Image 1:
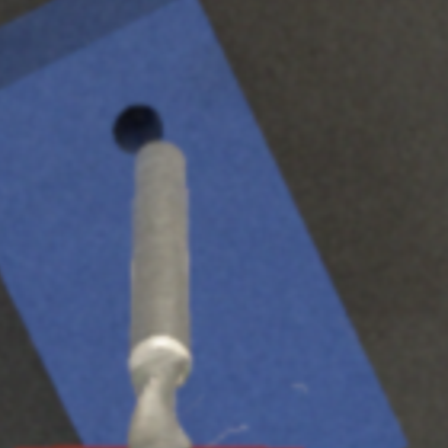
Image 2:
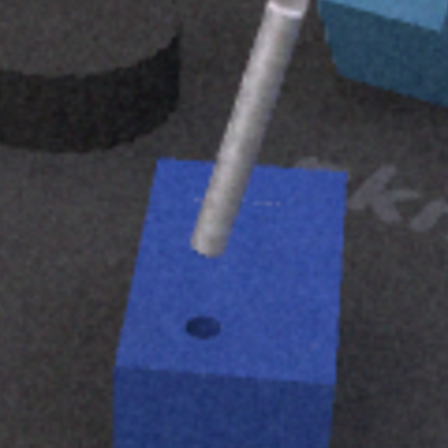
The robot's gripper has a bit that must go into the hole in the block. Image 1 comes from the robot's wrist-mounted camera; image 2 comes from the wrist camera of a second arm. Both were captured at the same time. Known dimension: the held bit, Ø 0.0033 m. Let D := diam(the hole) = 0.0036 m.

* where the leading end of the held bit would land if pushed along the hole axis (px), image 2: (203, 327)
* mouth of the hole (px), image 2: (203, 327)
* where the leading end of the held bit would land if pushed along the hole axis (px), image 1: (137, 129)
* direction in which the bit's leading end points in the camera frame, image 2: [-0.24, 0.81, 0.54]
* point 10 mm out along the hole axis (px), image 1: (162, 167)
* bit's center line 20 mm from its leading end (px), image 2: (270, 56)
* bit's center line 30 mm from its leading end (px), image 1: (160, 421)
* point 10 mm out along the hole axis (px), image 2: (207, 241)
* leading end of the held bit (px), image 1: (160, 163)
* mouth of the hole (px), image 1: (138, 129)

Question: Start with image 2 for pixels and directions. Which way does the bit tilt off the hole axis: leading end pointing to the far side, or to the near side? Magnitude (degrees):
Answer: near side, 5°
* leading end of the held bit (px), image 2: (206, 249)

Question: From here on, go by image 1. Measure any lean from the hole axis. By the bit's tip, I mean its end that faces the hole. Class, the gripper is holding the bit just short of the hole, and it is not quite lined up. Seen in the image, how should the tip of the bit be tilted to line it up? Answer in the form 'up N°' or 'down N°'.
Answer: down 11°

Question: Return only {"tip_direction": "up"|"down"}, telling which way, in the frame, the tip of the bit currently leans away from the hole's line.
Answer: {"tip_direction": "up"}
